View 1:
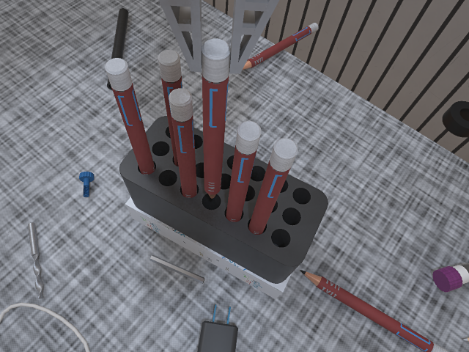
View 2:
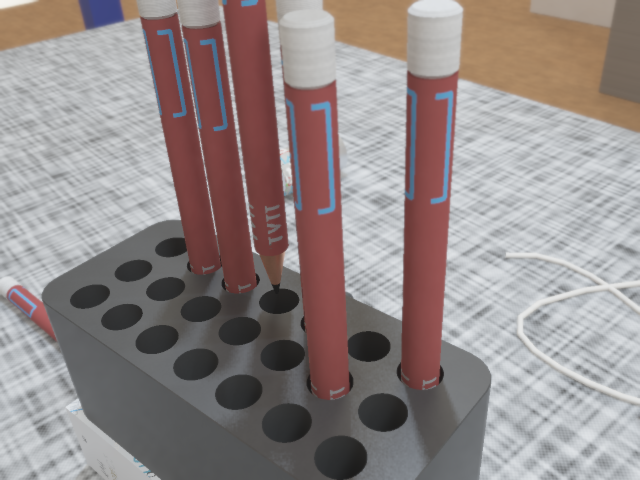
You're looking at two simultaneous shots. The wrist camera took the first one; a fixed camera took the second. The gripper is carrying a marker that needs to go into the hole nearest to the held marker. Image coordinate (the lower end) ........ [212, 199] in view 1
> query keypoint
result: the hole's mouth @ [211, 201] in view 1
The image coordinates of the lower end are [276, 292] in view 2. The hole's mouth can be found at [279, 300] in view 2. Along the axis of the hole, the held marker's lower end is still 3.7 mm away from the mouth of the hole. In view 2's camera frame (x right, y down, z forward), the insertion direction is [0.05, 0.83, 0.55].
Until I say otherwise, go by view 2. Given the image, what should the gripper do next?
It's lined up and straight, so push it straight in.
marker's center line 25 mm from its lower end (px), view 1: [212, 184]
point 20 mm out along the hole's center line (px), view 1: [211, 189]
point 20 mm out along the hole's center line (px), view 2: [273, 254]
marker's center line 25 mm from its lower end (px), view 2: [270, 233]
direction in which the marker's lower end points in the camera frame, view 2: [0.05, 0.83, 0.56]
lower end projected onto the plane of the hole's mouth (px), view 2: [277, 301]
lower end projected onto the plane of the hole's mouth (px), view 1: [212, 200]

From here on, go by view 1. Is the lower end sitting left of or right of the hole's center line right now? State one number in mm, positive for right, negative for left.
+0.5

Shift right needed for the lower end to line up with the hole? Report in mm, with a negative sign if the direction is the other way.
-0.5
